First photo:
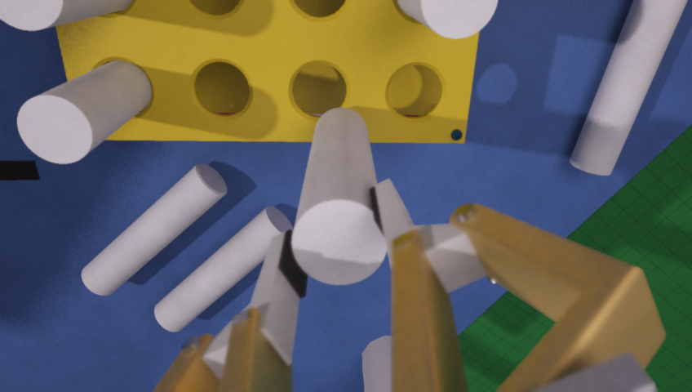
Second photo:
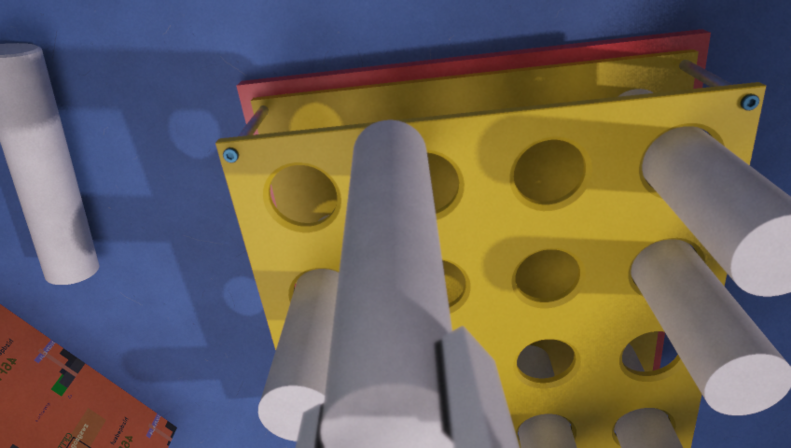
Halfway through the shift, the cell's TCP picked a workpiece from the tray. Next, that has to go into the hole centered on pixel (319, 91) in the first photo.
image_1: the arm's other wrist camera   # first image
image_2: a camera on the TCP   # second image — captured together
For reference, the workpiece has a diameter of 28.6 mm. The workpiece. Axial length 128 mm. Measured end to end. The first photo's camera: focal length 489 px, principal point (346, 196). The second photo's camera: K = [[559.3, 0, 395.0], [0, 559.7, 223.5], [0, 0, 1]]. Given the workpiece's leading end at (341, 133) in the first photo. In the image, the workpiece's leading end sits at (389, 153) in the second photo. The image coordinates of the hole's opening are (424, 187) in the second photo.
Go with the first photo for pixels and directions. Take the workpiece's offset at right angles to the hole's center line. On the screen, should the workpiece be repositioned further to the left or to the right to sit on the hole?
It should be repositioned further to the left.

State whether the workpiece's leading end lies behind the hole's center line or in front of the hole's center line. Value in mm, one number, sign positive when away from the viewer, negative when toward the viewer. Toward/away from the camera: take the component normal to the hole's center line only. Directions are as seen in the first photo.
21

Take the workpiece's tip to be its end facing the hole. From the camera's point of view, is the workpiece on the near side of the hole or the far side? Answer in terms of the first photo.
The far side.

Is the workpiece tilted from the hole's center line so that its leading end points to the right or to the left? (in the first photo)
right

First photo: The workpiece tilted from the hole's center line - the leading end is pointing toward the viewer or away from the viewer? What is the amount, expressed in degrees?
away, 3°

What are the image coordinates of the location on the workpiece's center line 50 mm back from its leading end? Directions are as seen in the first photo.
(340, 162)

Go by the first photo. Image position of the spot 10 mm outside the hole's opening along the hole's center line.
(319, 96)

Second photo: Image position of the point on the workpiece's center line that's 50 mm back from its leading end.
(390, 222)

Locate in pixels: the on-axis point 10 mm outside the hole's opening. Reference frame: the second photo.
(424, 197)

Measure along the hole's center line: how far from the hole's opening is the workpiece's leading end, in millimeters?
9 mm

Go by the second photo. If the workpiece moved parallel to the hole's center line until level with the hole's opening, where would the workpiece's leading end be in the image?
(390, 145)

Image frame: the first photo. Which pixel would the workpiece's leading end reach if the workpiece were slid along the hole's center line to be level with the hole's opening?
(340, 128)

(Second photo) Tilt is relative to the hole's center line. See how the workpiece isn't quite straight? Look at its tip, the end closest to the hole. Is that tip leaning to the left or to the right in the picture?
Left

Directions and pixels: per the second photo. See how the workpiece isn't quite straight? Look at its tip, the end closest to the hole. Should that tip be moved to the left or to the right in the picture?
Right

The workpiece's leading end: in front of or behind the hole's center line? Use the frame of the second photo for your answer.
in front
